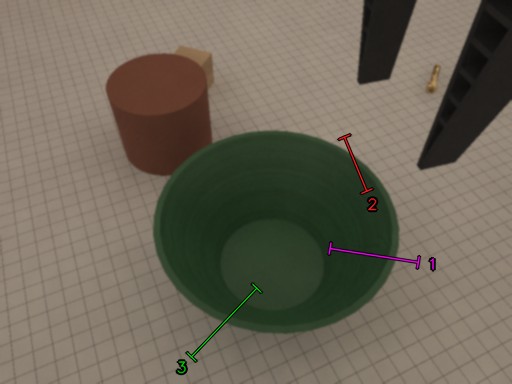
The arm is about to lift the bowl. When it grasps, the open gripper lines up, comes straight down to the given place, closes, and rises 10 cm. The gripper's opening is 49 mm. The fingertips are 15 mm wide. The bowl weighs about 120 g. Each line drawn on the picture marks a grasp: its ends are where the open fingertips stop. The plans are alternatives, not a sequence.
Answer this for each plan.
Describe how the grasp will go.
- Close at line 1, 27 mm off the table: It swings in the fingers, since they grip too far from its center of mass.
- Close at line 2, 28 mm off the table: A finger hits the bowl on the way in.
